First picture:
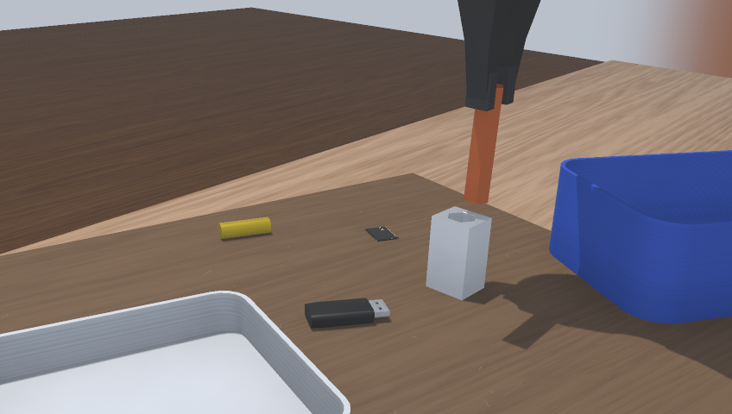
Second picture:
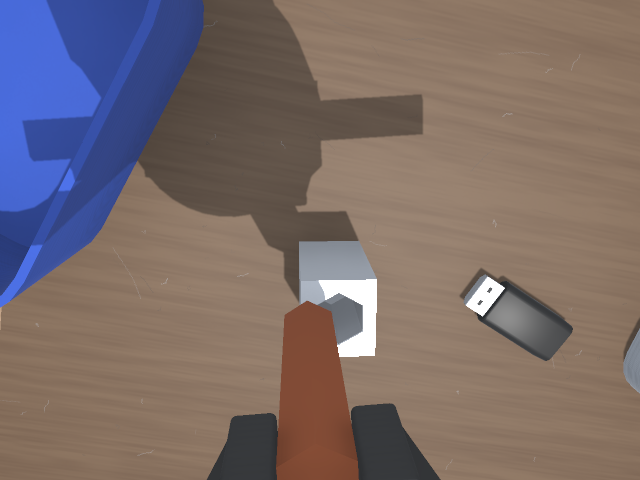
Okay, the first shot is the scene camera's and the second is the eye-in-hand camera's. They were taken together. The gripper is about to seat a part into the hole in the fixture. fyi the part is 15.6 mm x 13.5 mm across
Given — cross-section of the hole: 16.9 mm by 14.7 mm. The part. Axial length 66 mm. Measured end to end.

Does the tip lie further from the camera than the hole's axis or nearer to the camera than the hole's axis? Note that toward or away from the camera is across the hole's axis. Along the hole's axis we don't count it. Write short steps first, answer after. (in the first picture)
The first picture: tip at (475, 199), hole at (461, 216)
The second picture: tip at (308, 325), hole at (338, 319)
Let g be the gap along the axis, d the offset away from the first picture's camera, and s the offset to the right in the first picture
s ≈ 6.8 mm
In the first picture it looks 10.8 mm out along the axis: 0.94 g + 0.35 d = 10.8
In the second picture it looks -8.8 mm across the axis (right is positive): -0.94 d - 0.34 s = -8.8
Solving: g = 8.9 mm, d = 6.9 mm
=> further
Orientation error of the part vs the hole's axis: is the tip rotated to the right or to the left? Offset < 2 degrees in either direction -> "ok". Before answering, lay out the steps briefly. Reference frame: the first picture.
Tip at (475, 199)
30 mm back along its center line: (482, 148)
If it were straight, that would be at (481, 148)
The difference has a component of 1.3 px to the right
At about 1.82 px/mm, that's 1.3 / 1.82 = 0.7 mm
Its rear end leans asin(0.7 / 30) = 1° that way, so its tip points to the left
=> ok
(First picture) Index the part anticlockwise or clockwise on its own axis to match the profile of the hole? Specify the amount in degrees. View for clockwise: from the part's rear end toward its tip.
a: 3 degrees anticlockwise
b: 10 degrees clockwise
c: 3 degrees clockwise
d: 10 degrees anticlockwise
c
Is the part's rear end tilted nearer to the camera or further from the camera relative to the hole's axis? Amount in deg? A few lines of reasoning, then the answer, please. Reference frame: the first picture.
If it were straight, the part would be seen about 71° from end-on
It's seen about 70° from end-on
Its rear end leans 71 - 70 = 1° nearer to the camera, so its tip points further from the camera
=> nearer, 1 degree
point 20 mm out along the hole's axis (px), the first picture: (465, 183)
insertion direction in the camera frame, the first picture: [-0.05, 0.93, 0.35]
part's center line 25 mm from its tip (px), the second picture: (311, 367)
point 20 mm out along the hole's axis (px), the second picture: (345, 349)
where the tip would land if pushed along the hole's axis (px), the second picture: (307, 313)
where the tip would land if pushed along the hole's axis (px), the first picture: (474, 213)
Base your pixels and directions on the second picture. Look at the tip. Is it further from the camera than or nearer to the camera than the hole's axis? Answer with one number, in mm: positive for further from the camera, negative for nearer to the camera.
-3.4
